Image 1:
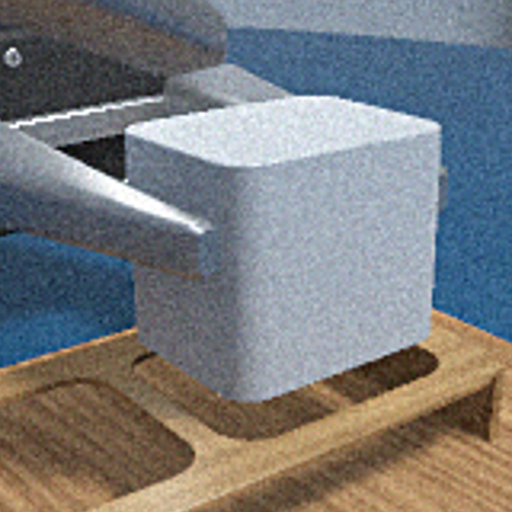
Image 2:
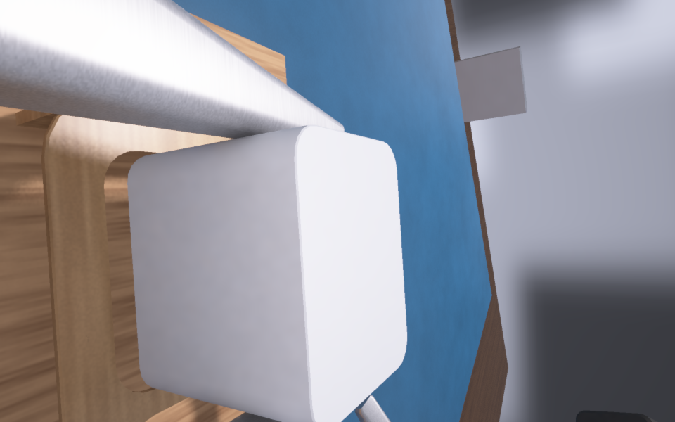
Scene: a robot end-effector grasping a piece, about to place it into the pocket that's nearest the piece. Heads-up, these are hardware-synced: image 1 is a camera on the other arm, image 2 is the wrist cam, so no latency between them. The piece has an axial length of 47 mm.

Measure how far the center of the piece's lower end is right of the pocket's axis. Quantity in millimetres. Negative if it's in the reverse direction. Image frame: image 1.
0
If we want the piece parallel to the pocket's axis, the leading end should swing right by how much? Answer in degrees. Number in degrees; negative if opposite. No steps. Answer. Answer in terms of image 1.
0
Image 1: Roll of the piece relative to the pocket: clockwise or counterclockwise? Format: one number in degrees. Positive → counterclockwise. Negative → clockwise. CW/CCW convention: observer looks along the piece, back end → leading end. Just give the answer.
0
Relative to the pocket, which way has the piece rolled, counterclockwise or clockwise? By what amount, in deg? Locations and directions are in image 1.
0°
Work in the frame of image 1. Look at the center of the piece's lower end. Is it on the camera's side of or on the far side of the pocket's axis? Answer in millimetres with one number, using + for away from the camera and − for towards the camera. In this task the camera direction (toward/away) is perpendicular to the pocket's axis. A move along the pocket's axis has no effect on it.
1
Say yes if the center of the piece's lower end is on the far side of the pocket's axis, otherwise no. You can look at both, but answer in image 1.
Yes
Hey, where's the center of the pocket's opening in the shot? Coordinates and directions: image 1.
[285, 363]
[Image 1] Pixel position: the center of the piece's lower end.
[284, 334]
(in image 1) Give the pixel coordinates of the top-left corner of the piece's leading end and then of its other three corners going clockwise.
[125, 334], [316, 277], [442, 334], [241, 410]
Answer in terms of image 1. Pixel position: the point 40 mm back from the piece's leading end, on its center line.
[283, 157]
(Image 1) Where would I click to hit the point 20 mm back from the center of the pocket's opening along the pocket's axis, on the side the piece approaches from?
[285, 279]
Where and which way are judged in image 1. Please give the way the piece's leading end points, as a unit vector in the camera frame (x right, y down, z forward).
[0.03, 0.90, 0.44]
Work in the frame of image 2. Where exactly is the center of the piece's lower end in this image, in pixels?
[208, 261]
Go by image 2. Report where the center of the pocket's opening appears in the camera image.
[194, 261]
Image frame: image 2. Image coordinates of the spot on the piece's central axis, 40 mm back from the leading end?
[335, 264]
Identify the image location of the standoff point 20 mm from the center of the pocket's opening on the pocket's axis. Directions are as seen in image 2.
[247, 262]
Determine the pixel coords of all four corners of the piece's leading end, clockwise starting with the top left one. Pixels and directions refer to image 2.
[124, 152], [256, 163], [268, 339], [140, 398]
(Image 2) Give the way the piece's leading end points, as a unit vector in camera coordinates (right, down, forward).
[-0.86, 0.05, 0.51]
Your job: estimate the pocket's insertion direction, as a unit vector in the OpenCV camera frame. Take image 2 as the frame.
[-0.86, 0.05, 0.51]
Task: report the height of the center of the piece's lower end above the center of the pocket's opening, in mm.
7 mm
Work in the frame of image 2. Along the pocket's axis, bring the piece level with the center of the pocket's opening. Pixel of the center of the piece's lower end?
[191, 261]
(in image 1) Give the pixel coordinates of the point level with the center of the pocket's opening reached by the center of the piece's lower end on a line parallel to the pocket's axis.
[284, 361]
